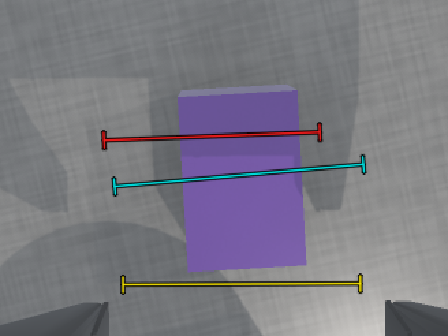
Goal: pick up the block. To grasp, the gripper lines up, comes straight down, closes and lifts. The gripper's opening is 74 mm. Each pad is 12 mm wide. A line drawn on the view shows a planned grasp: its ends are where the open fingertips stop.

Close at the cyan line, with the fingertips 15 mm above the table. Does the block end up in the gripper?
Yes
